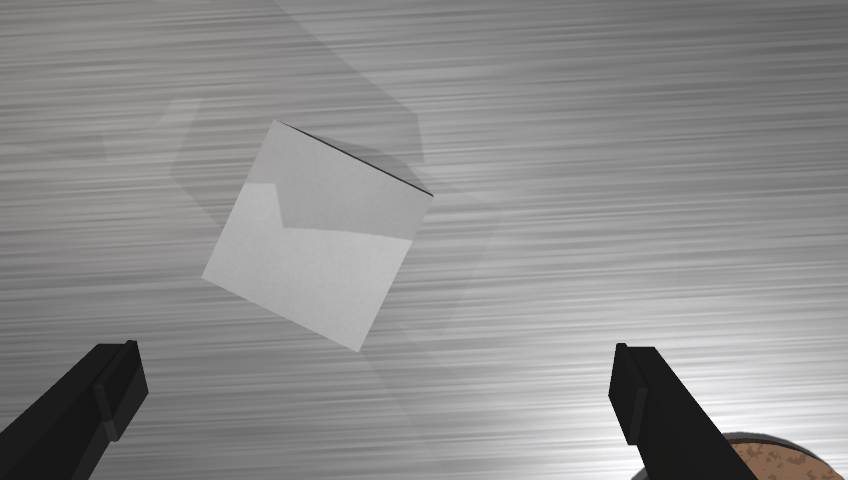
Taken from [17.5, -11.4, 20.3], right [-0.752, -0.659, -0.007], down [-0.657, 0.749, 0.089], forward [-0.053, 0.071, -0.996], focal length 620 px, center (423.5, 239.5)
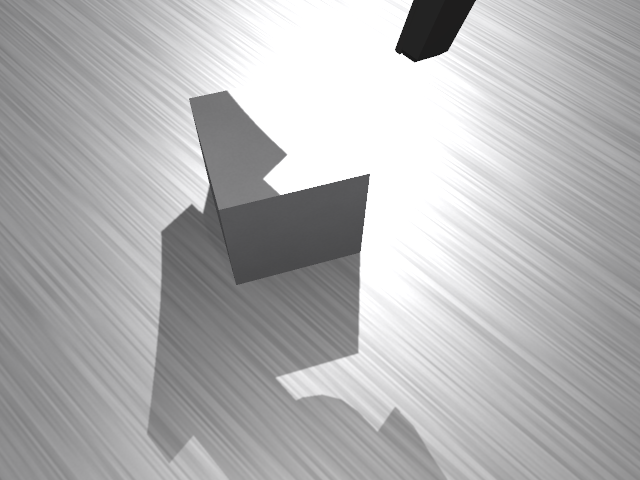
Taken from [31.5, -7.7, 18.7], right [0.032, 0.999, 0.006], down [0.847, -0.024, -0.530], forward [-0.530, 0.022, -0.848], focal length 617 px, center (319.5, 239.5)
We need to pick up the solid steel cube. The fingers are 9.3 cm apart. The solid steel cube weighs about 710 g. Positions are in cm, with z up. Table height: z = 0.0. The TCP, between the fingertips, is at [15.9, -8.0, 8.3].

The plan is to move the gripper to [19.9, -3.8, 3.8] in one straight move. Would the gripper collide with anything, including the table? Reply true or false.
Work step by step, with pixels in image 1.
Path of the gripper's tip: [377, 367] to [176, 336]
Height above the table: 8.3 cm to 3.8 cm
After 6.5 cm, a finger hits the solid steel cube at [371, 324].
Answer: true

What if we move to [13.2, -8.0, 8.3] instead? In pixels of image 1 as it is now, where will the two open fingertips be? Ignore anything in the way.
[245, 450] and [707, 453]
